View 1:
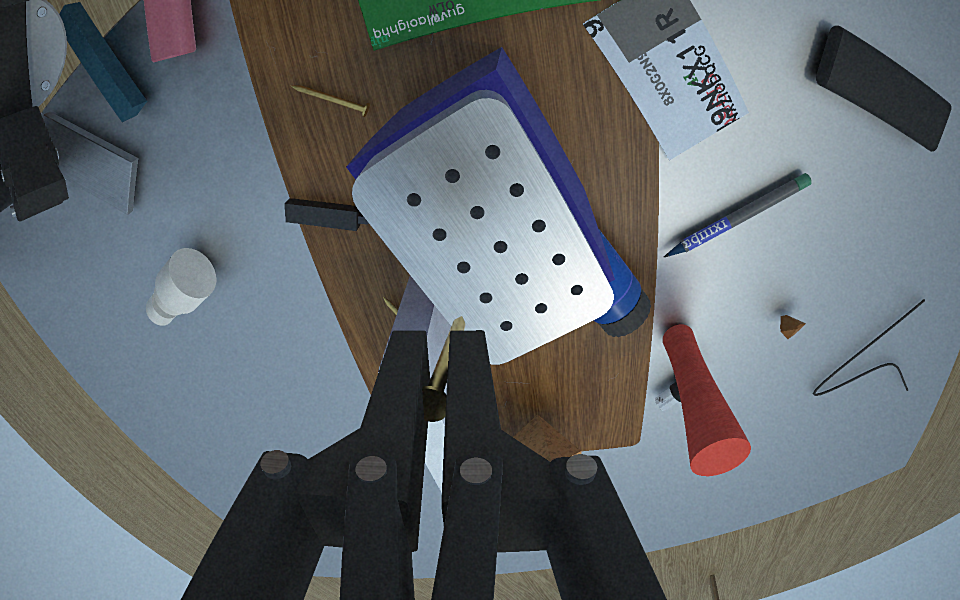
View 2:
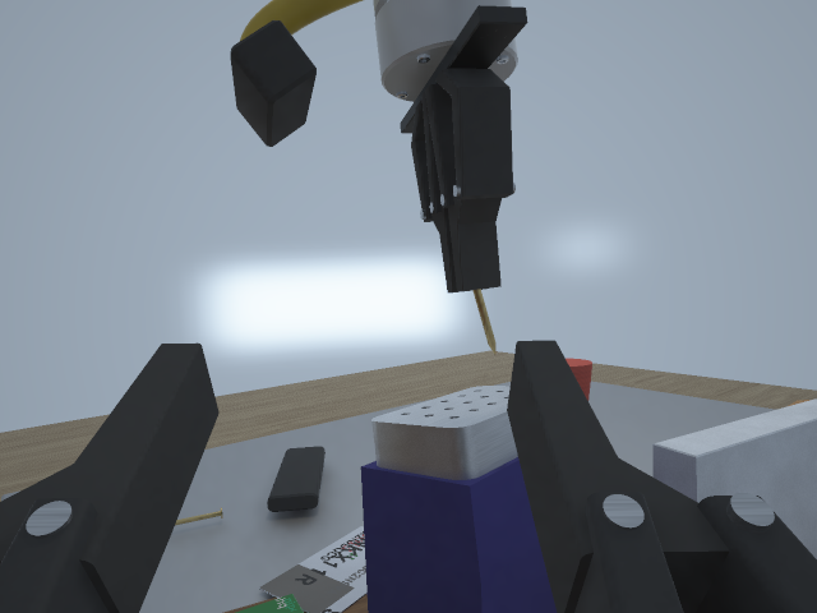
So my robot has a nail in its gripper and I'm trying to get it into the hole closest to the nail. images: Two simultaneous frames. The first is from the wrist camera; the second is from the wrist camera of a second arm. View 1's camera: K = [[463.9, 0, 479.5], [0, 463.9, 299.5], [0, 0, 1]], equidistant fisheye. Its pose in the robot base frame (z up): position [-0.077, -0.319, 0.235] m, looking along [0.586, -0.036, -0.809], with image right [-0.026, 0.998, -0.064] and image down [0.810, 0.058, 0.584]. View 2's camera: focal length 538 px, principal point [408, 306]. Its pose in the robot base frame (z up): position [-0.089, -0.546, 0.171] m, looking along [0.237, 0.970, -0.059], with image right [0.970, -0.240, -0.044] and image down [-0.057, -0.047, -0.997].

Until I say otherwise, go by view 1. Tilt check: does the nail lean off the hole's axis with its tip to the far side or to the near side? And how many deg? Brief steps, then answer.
Tip at [461, 316]
30 mm back along its center line: [443, 368]
If it were straight, that would be at [459, 393]
The difference has a component of 21.1 px to the near side
At about 3.28 px/mm, that's 21.1 / 3.28 = 6.4 mm
Its rear end leans asin(6.4 / 30) = 12° that way, so its tip points to the far side
Answer: far side, 12 deg
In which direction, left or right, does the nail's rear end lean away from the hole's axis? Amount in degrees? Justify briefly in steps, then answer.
Tip at [461, 316]
30 mm back along its center line: [443, 368]
If it were straight, that would be at [459, 393]
The difference has a component of 17.1 px left
At about 4.51 px/mm, that's 17.1 / 4.51 = 3.8 mm
Its rear end leans asin(3.8 / 30) = 7° that way, so its tip points right
Answer: left, 7 deg
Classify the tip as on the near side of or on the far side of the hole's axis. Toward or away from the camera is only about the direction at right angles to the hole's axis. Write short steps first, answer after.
View 1: tip at [461, 316], hole at [463, 267]
View 2: tip at [495, 354], hole at [491, 403]
Let g be the gap along the axis, d the offset away from view 1's camera, and s the offset to the right in view 1
s ≈ -0.1 mm
In view 1 it looks 13.6 mm out along the axis: 0.48 g + 0.88 d = 13.6
In view 2 it looks 20.9 mm out along the axis: 0.98 g + 0.06 d + 0.17 s = 20.9
Solving: g = 21.1 mm, d = 3.9 mm
Answer: far side
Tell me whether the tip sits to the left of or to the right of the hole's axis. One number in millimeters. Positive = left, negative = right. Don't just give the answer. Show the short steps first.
Tip at [461, 316], hole at [463, 267]
Gap along the axis ≈ 21.0 mm
Pushed straight in, it lands at [462, 278]
Its miss has a component of 0.5 px left
Scale that way ≈ 3.2 px/mm
Offset = 0.5 / 3.2 = 0.2 mm
Answer: 0.2
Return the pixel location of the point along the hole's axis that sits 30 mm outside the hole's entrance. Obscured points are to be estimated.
[462, 324]
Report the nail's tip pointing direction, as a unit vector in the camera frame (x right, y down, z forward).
[0.10, -0.34, 0.93]
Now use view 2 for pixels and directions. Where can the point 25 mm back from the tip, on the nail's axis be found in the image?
[479, 300]
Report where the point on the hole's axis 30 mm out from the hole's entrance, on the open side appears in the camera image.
[484, 334]
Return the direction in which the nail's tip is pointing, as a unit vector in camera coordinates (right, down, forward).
[0.29, 0.94, 0.17]
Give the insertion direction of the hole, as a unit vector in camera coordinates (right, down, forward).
[0.11, 0.99, -0.01]
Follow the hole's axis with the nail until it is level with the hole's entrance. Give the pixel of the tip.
[500, 402]
